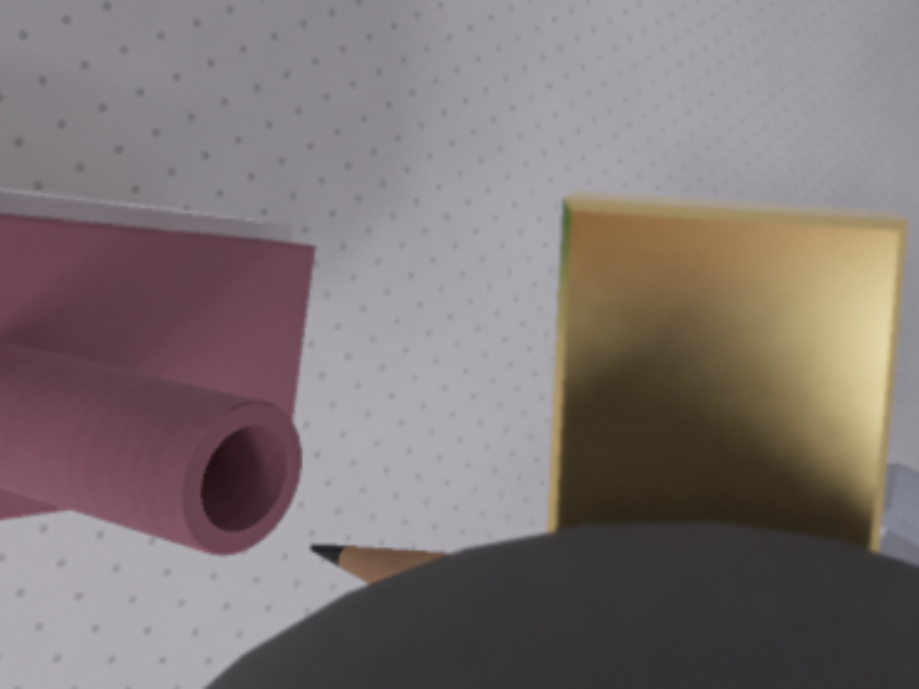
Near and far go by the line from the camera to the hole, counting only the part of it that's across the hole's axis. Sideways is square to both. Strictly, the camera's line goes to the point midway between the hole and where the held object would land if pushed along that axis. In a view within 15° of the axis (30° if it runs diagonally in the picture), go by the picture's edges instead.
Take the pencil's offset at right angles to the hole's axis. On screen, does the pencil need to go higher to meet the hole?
Yes
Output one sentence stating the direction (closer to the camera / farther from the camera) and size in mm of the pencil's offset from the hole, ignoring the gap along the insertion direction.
The pencil is 4 mm farther from the camera.
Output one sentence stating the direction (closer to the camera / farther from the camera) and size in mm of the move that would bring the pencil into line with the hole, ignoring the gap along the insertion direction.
Move it 4 mm closer to the camera.
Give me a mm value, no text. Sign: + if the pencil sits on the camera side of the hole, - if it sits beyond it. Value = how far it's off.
-4
